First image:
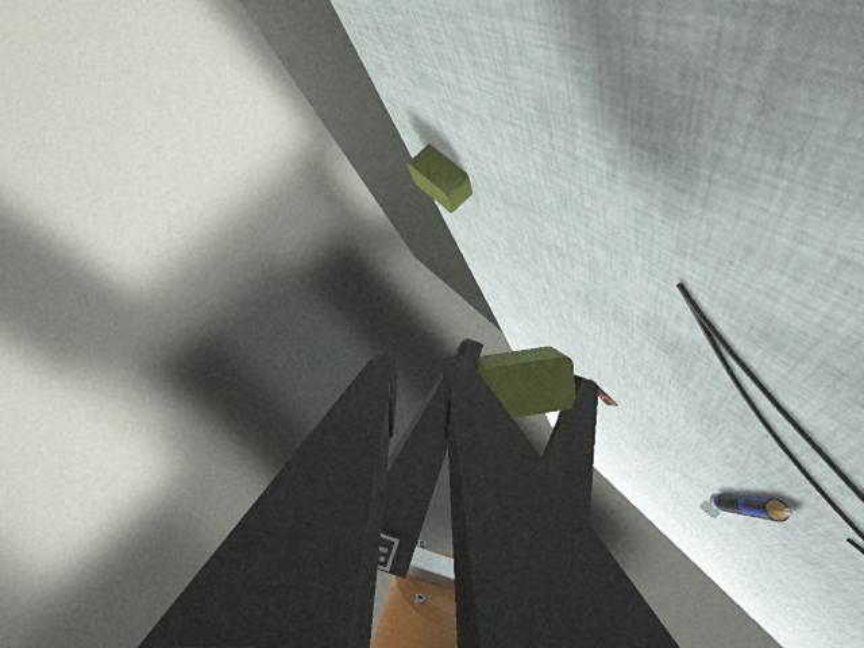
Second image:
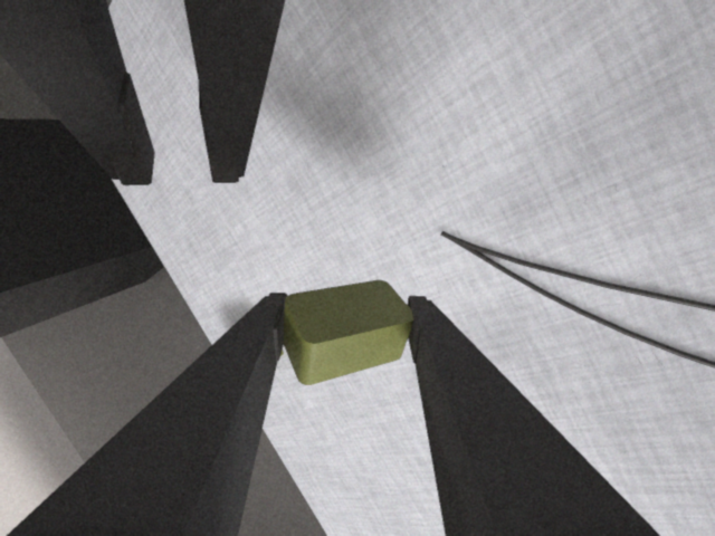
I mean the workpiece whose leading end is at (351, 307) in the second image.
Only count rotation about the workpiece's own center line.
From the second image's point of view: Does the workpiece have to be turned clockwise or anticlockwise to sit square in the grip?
Clockwise
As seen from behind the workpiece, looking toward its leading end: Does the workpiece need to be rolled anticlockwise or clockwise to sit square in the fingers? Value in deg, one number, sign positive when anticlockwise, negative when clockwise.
+26
